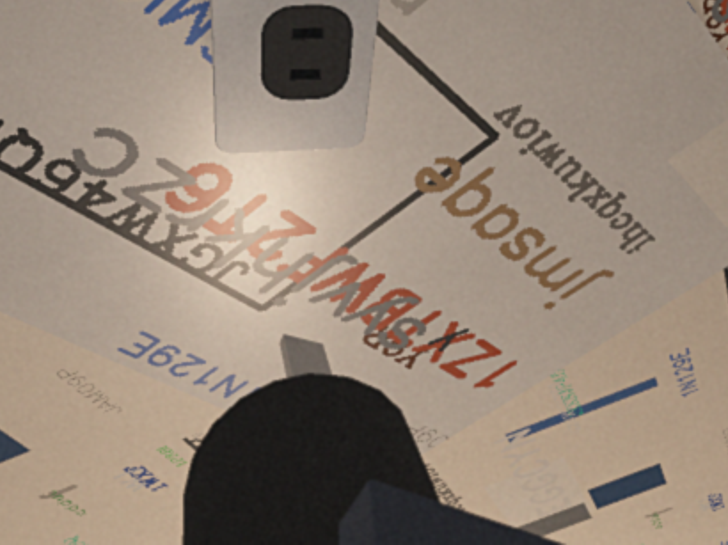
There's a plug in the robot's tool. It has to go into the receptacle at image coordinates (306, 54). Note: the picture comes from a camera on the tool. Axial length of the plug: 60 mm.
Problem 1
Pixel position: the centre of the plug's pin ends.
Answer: (284,380)
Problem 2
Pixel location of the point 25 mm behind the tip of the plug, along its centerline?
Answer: (314,533)
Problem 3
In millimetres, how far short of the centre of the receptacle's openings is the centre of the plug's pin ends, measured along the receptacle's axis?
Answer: 86 mm
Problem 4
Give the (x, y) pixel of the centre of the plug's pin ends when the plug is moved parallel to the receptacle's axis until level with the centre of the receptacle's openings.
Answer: (261,55)
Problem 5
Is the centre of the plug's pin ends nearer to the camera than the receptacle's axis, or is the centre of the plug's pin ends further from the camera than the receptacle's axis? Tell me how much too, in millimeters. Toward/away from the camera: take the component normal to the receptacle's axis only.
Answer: Nearer, 1 mm
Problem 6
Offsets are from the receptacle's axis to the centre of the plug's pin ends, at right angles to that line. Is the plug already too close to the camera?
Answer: Yes
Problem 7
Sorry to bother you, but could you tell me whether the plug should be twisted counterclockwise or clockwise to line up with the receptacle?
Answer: Counterclockwise
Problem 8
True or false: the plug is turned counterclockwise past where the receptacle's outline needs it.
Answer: False
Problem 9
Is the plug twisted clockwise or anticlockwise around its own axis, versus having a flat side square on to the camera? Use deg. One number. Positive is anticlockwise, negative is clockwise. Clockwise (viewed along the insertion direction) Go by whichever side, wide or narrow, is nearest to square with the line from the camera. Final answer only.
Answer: -32
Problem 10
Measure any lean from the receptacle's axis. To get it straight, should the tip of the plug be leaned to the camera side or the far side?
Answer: Lean it 21° to the camera side.
